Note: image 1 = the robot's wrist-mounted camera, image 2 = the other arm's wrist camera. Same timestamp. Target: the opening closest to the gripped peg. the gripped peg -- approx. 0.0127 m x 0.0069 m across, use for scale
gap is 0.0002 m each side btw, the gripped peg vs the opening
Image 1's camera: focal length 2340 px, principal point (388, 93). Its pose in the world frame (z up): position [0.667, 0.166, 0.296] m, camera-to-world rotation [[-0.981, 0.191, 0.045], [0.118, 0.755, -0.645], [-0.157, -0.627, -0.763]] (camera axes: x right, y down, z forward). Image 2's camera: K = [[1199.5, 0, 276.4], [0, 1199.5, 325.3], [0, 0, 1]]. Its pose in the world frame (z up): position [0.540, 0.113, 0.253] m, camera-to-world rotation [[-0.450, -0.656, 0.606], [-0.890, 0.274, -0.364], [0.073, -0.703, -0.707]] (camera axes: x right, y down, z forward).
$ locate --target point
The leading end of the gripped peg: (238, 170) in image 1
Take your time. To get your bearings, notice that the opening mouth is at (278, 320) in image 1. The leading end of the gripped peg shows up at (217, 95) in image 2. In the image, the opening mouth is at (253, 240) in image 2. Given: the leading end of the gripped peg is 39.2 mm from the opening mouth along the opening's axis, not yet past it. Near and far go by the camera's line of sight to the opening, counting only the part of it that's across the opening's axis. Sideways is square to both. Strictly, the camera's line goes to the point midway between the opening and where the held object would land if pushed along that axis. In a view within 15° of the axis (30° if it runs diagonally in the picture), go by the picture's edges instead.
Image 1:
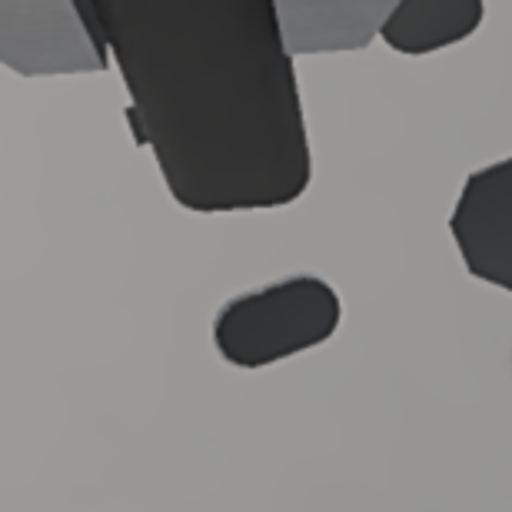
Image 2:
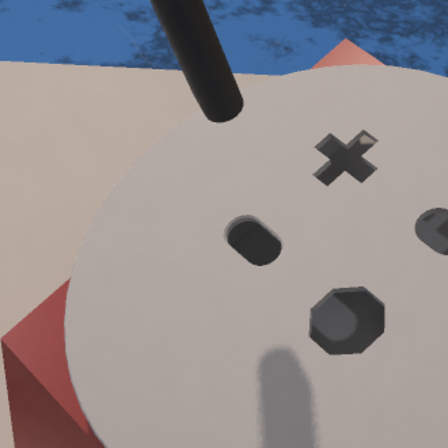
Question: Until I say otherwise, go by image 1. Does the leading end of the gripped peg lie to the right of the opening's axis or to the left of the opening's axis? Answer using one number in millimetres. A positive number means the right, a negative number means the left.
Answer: -1.4
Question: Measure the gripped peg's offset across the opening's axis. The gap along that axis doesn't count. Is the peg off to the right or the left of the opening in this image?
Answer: The left
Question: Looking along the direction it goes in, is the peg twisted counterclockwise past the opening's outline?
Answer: No.
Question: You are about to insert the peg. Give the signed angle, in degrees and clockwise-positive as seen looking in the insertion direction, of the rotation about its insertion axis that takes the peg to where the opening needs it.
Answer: -17°
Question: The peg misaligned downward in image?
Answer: No
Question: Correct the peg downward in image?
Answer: Yes
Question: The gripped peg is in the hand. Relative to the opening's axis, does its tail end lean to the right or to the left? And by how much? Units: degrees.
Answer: left, 1 degree
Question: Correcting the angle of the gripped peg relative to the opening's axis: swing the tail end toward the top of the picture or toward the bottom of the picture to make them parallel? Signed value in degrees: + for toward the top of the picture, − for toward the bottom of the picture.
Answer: 0
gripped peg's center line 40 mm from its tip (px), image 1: (193, 17)
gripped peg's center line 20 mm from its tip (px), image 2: (180, 9)
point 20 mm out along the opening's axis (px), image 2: (224, 180)
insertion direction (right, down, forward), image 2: [0.24, 0.48, 0.85]
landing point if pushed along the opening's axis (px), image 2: (274, 224)
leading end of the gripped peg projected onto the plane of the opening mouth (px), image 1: (265, 272)
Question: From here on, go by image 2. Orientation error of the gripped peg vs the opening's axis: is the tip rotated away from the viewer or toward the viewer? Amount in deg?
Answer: toward, 1 degree
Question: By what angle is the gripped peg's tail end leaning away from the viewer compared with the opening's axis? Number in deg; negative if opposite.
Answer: 1
